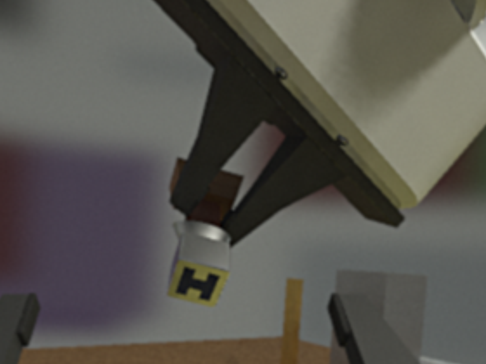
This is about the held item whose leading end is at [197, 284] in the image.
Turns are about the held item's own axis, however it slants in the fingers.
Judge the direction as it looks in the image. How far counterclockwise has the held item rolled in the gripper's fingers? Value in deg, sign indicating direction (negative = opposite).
27
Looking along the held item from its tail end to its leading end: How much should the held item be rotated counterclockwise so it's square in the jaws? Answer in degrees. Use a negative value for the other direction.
27
